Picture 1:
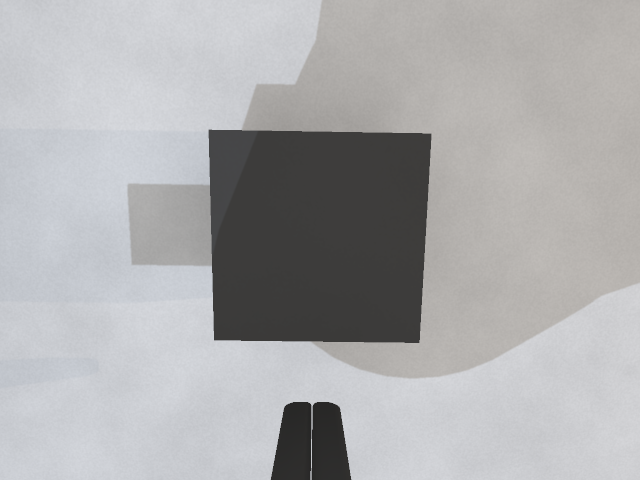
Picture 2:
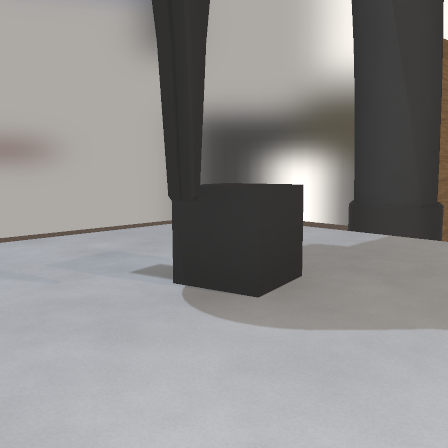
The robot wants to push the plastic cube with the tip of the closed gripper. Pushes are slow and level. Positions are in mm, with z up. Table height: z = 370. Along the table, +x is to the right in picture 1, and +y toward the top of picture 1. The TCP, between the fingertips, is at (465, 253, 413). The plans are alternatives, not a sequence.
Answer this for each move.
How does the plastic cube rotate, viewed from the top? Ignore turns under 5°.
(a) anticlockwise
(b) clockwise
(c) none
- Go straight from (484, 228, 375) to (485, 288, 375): a
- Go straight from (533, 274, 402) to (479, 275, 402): b
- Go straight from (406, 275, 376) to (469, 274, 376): a
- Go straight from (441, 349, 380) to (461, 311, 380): c
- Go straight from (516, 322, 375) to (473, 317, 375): a
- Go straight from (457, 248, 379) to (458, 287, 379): b
